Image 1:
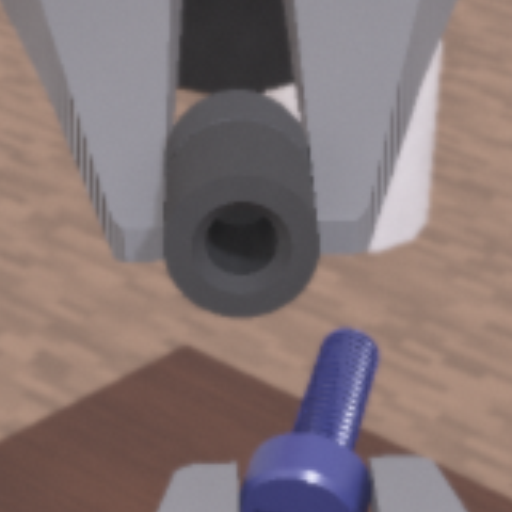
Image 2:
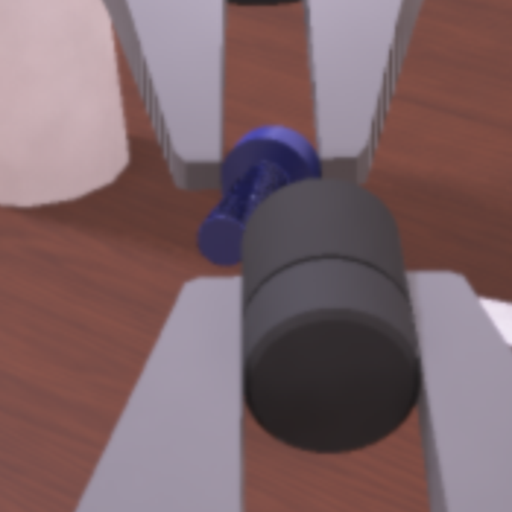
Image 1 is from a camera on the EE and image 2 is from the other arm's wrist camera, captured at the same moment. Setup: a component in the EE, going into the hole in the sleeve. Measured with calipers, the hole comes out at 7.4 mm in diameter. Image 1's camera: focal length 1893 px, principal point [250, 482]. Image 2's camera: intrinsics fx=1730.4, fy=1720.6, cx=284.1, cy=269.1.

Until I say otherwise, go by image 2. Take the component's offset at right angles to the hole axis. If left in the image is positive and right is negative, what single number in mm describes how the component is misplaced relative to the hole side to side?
+10.1 mm
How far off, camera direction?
5.8 mm too far from the camera.
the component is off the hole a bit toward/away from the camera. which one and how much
away, 5.8 mm
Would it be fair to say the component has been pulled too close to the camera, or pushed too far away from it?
pushed
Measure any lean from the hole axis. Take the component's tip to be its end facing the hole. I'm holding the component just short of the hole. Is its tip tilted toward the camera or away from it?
Toward the camera.
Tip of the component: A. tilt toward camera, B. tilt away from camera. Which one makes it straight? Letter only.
B
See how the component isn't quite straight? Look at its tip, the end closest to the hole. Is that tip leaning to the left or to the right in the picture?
Left
